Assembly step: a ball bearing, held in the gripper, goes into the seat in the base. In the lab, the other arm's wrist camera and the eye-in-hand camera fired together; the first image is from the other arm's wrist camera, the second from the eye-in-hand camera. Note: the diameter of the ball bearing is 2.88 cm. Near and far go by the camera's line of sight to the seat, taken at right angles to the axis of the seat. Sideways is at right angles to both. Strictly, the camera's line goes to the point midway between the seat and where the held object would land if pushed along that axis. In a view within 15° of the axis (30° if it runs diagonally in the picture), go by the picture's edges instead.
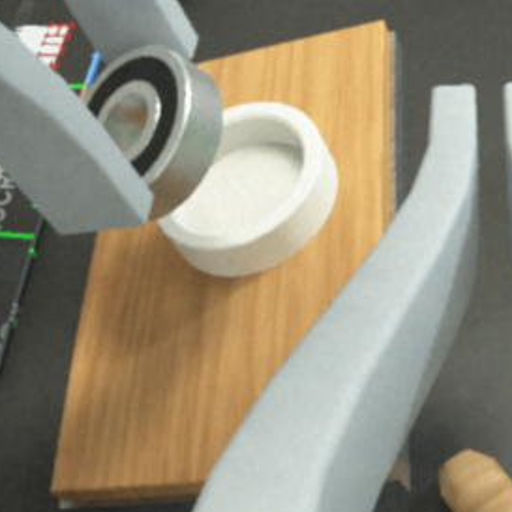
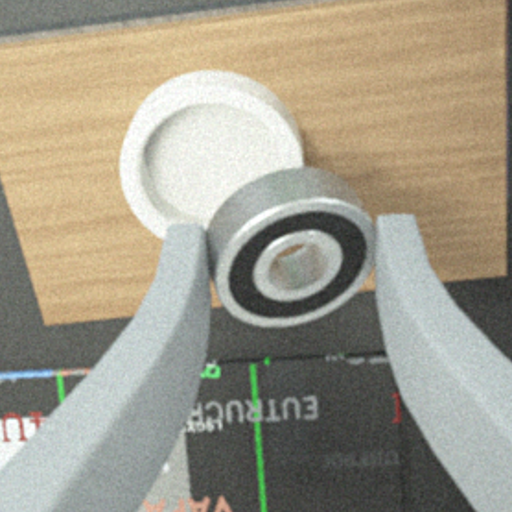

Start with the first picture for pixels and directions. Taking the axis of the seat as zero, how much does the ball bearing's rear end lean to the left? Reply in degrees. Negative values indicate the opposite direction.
21
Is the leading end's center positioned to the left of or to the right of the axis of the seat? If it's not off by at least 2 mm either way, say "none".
Left
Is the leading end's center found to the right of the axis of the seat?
No
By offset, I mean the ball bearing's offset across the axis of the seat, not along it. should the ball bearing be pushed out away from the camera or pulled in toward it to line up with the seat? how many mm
pushed out away from the camera, 11 mm
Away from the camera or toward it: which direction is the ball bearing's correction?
Away from the camera.
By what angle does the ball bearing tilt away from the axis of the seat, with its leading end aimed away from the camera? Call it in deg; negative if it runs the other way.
4
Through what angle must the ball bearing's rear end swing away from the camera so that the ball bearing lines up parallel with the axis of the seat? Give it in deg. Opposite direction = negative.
4
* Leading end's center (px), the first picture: (159, 141)
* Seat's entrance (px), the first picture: (233, 171)
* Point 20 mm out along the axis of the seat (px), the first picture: (190, 105)
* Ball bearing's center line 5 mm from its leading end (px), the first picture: (139, 131)
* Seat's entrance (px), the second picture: (212, 175)
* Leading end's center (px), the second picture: (283, 234)
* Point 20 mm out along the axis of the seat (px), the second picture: (205, 222)
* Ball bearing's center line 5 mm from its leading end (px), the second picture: (292, 253)
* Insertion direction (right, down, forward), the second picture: [0.00, -0.49, 0.87]
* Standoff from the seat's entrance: 26 mm
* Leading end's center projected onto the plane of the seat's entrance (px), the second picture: (281, 170)
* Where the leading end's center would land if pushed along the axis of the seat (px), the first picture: (222, 229)
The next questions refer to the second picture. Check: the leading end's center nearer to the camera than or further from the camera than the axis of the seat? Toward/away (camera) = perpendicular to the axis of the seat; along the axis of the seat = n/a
Nearer
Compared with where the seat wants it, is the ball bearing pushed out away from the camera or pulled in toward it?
Pulled in
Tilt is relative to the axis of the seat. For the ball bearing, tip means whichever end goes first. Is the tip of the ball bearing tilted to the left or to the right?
The tip is tilted to the left.
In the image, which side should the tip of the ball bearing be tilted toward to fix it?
Right
